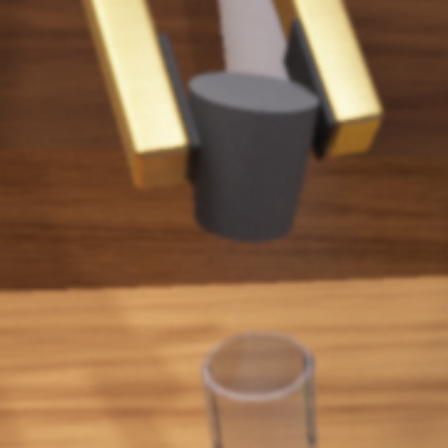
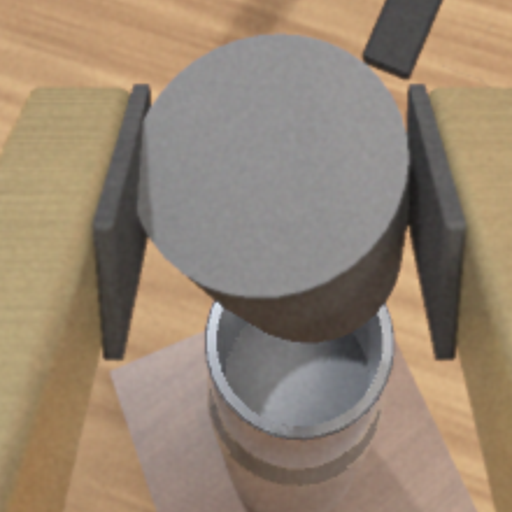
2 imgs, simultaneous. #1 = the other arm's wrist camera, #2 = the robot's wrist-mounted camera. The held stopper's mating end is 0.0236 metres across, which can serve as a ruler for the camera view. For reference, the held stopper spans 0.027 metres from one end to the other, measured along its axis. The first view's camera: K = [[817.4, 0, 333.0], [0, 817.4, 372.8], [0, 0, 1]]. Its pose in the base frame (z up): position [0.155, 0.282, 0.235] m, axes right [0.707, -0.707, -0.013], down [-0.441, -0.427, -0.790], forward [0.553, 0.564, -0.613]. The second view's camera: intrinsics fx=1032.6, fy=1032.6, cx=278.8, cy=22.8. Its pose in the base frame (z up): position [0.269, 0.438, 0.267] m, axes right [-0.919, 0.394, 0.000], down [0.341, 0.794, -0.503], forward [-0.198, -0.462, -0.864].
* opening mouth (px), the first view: (257, 363)
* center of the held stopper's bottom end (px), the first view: (244, 220)
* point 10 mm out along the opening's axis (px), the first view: (254, 329)
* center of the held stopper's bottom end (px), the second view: (309, 248)
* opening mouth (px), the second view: (299, 338)
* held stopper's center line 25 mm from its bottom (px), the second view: (271, 165)
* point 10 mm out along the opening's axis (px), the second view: (300, 320)
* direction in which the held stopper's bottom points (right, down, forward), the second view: [0.17, 0.49, 0.86]
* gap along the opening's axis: 38.5 mm
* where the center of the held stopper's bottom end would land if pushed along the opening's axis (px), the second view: (302, 332)
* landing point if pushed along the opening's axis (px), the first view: (256, 365)
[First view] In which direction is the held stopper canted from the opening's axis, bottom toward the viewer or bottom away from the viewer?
toward
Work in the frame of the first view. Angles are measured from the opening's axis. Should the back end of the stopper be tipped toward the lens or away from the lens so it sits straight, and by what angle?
Toward the lens, 2.9°
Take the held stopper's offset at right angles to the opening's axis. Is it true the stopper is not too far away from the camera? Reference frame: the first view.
Yes
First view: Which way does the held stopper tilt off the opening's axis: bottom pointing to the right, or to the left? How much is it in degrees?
left, 9.1°
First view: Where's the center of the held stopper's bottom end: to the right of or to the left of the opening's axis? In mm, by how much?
left, 0.3 mm
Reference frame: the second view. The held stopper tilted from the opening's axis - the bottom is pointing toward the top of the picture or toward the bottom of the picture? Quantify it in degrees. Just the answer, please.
up, 0.5°
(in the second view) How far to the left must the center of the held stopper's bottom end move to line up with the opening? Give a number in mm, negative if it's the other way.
0.5
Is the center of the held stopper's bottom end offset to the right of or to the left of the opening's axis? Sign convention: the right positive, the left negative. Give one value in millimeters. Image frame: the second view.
0.5
